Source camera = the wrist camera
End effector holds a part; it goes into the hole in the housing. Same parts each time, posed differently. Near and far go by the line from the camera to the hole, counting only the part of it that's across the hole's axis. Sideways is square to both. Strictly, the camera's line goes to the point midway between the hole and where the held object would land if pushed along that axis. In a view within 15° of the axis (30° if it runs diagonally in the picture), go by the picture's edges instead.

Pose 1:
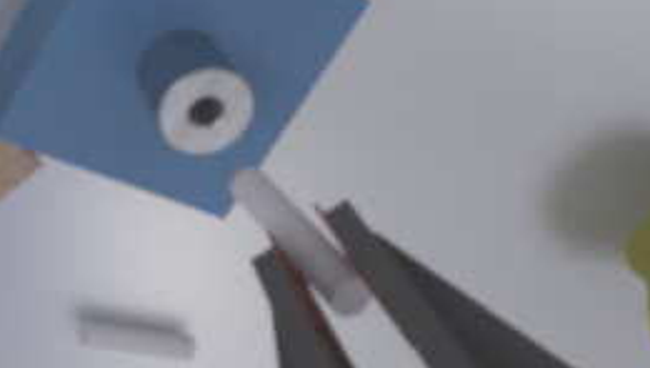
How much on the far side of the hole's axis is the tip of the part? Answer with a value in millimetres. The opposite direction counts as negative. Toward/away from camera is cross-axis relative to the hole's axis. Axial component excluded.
-4
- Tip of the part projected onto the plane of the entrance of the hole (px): [197, 97]

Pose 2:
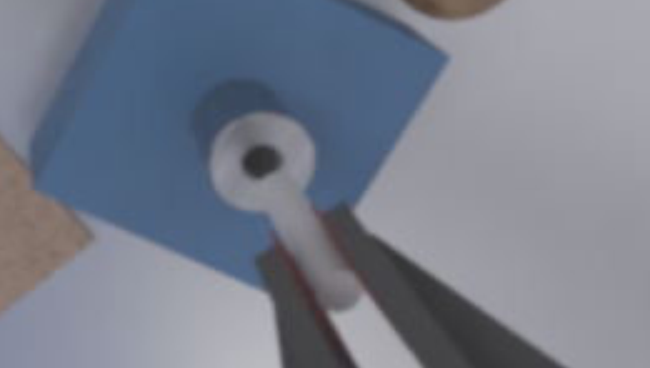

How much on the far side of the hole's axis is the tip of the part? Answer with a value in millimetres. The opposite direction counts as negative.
0
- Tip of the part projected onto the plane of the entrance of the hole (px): [262, 164]

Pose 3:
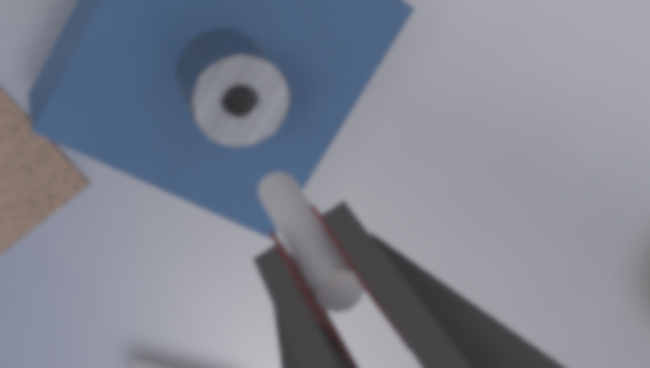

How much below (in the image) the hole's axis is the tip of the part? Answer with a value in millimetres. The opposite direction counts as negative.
4
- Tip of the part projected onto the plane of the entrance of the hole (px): [235, 119]

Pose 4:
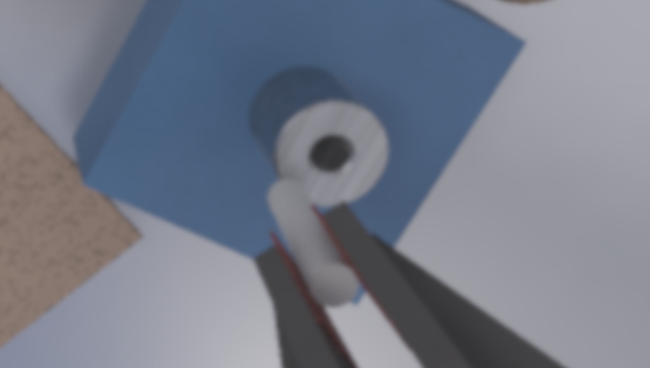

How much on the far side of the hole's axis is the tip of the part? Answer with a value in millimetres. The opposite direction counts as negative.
2
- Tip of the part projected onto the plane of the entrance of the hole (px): [286, 196]

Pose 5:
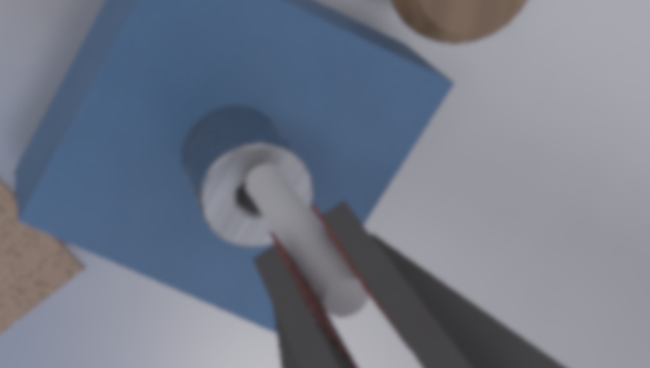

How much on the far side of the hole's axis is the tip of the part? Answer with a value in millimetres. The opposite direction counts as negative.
-2
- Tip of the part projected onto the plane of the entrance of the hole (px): [263, 179]

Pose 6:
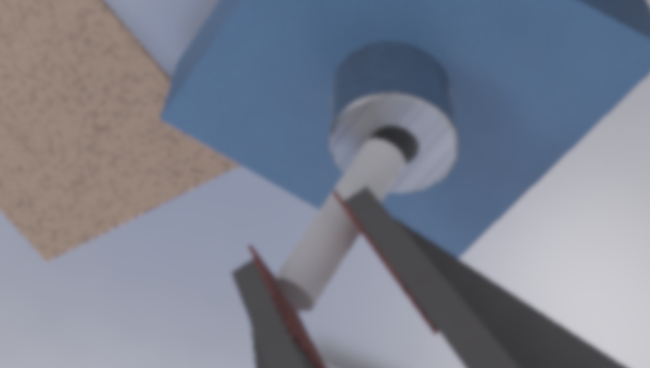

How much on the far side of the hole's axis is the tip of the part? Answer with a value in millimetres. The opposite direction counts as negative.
1
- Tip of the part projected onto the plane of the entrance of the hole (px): [383, 149]

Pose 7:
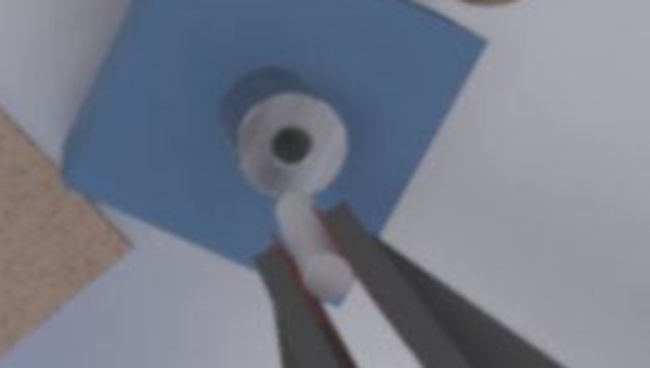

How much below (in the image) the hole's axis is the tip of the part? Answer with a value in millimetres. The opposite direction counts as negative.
9
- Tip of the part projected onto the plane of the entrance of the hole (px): [286, 194]

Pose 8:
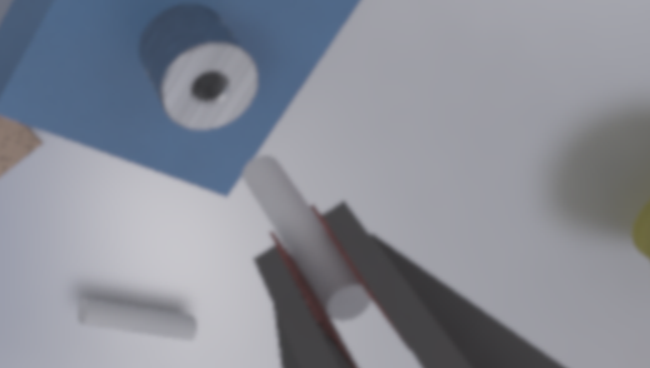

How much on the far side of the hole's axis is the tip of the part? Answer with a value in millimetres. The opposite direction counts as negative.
0
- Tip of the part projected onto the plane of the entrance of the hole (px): [210, 88]
